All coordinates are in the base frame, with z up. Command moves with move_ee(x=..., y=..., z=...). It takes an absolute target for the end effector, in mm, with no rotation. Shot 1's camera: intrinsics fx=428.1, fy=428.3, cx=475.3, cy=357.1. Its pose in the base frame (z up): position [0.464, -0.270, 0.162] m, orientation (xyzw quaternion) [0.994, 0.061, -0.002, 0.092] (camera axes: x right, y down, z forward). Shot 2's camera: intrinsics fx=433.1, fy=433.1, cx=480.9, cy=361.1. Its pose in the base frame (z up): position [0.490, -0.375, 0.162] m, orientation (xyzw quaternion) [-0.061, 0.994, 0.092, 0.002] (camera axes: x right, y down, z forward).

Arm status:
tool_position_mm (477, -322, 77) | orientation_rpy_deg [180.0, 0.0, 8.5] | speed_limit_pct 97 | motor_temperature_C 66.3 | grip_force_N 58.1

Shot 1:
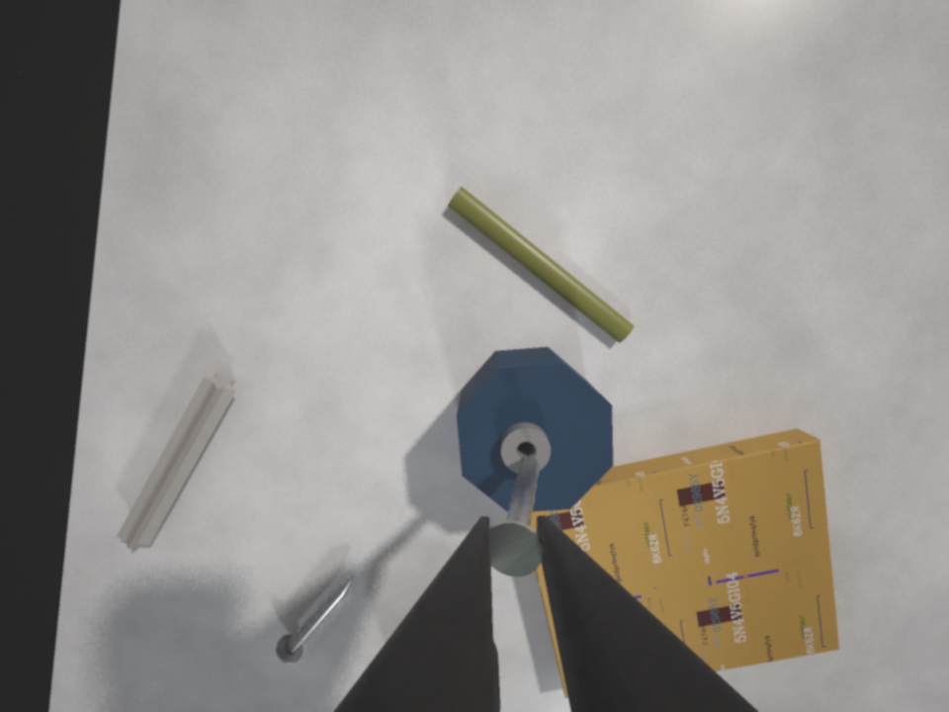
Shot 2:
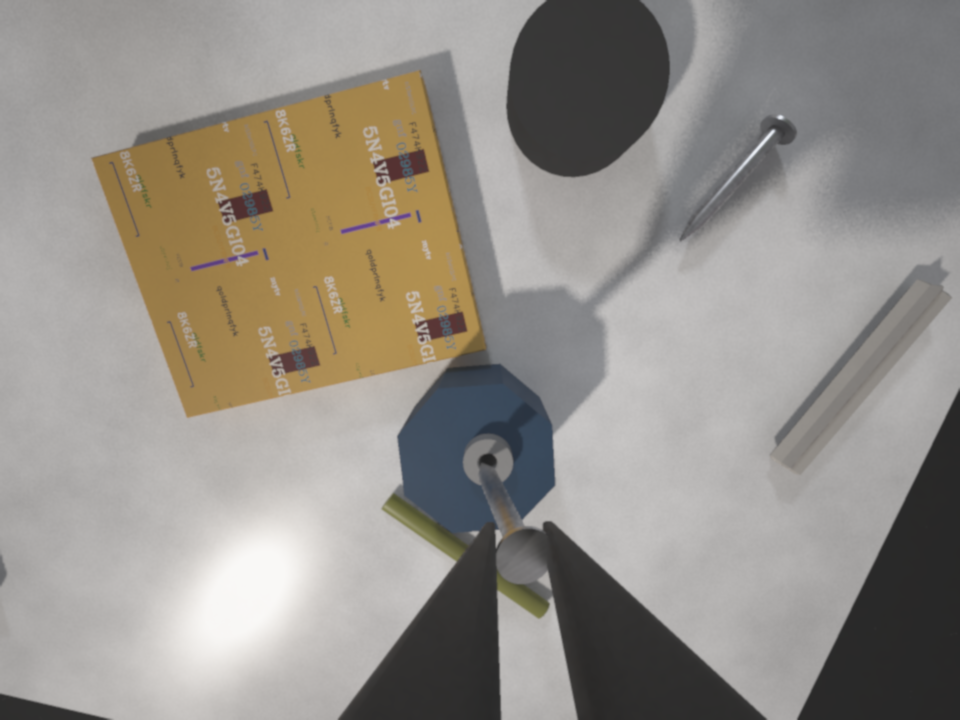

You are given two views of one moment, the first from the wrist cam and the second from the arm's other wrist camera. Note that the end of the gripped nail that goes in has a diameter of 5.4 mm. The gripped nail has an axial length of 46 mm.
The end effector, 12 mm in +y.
move_ee(x=477, y=-310, z=77)

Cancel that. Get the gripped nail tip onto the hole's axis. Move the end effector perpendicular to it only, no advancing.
move_ee(x=475, y=-322, z=77)
